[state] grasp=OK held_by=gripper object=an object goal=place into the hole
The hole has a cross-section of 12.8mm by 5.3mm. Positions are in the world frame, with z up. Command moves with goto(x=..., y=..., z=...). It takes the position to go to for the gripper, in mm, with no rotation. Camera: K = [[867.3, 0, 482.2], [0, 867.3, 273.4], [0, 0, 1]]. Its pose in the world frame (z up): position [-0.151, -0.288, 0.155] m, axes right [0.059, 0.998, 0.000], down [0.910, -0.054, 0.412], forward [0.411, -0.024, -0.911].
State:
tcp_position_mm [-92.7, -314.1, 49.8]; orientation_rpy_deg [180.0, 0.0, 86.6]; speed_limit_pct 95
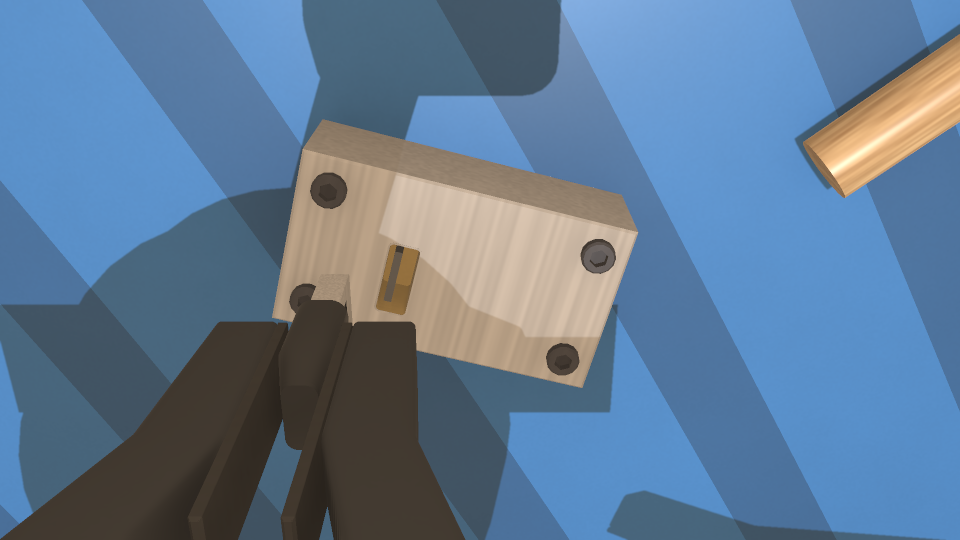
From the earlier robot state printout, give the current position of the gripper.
[-92.7, -314.1, 49.8]
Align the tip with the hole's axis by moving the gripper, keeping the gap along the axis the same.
goto(x=-91.4, y=-305.7, z=49.8)
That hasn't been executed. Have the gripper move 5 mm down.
goto(x=-92.7, y=-314.1, z=44.8)
